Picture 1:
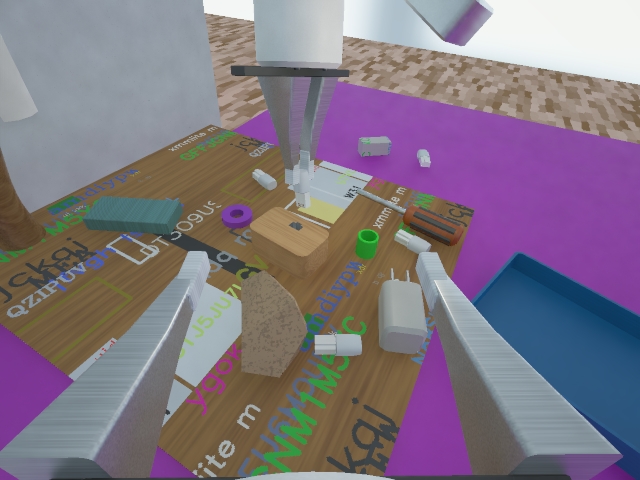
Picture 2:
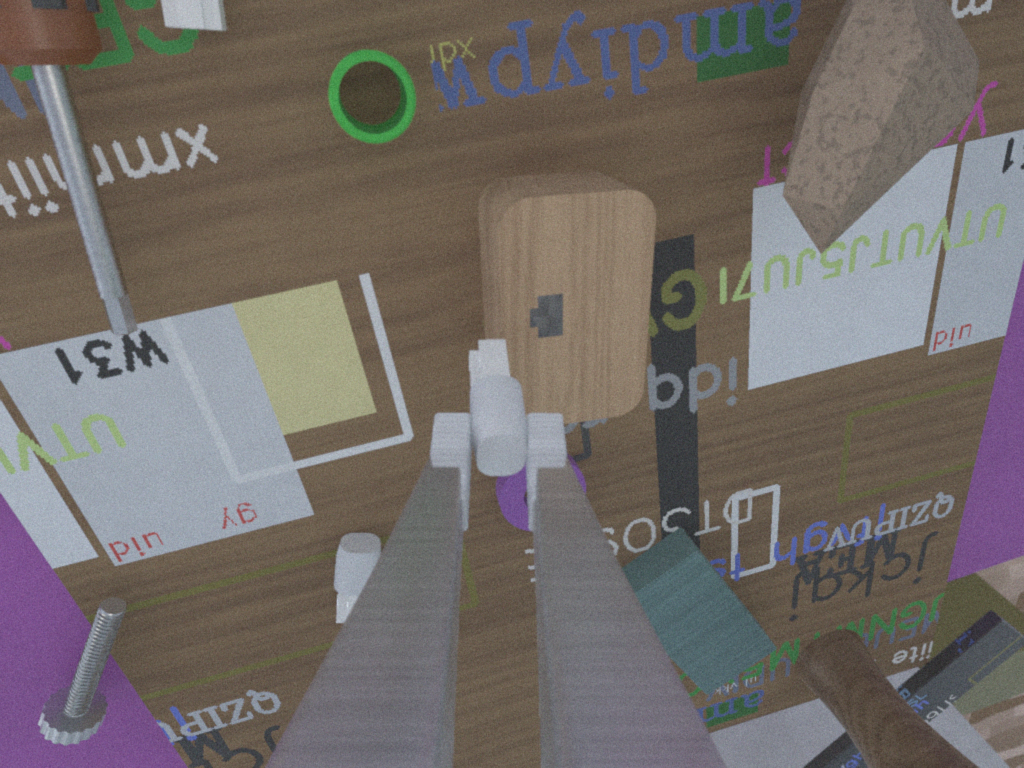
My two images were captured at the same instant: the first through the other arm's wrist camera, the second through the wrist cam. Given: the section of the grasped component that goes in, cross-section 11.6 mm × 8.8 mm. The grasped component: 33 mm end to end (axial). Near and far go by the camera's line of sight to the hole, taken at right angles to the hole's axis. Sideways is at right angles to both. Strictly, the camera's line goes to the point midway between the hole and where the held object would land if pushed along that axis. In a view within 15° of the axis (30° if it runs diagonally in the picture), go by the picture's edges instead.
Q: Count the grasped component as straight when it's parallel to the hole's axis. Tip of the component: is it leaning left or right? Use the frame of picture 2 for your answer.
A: Right.

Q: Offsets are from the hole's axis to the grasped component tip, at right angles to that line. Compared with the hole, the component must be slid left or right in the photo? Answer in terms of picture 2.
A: Right

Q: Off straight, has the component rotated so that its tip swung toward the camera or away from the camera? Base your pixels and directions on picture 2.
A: Toward the camera
